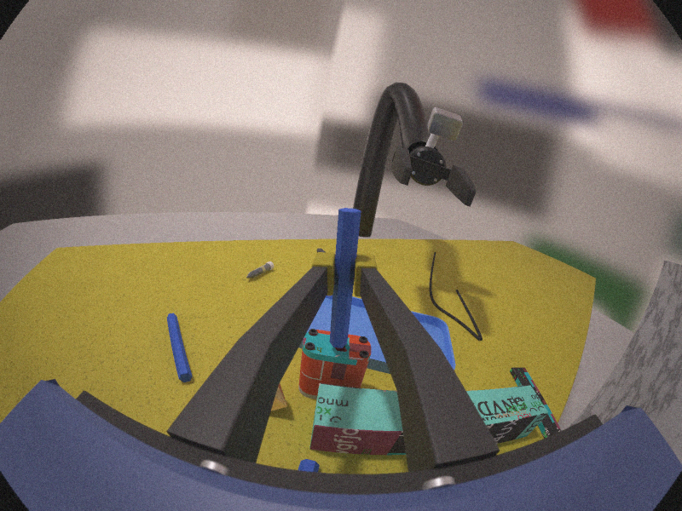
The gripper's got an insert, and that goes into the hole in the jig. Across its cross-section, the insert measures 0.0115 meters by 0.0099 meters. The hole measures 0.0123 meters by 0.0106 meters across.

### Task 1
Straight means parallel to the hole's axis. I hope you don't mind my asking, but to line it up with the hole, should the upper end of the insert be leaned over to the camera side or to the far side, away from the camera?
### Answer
Far side
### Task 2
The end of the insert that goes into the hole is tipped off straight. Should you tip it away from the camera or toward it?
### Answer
toward
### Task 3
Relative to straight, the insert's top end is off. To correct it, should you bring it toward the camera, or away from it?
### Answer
away
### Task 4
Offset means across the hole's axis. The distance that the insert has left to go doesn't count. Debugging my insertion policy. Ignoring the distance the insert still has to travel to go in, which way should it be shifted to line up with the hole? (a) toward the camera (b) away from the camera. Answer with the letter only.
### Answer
b
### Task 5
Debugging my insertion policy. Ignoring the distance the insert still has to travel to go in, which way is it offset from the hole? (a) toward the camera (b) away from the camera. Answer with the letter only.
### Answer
a
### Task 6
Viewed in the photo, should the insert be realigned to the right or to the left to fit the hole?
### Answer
Right
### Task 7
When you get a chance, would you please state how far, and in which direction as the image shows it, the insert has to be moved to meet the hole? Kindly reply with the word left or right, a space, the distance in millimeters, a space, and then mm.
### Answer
right 2.6 mm
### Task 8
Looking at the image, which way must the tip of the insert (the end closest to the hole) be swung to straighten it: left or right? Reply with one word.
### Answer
left
